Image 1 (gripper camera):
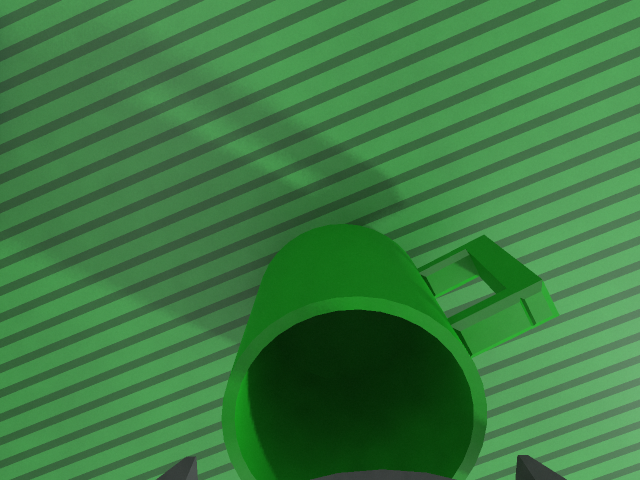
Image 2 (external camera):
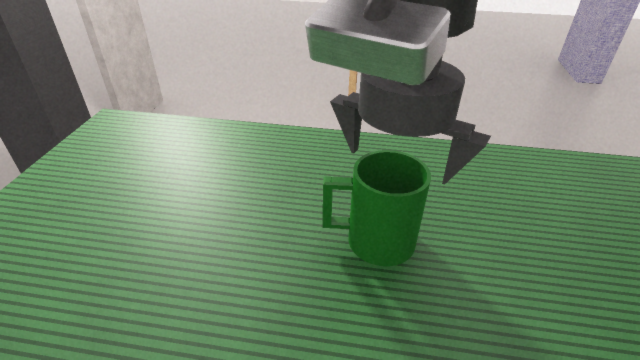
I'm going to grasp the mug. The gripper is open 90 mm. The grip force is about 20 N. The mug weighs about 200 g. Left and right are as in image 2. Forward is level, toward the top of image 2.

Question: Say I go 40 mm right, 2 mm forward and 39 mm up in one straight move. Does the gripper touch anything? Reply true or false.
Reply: false
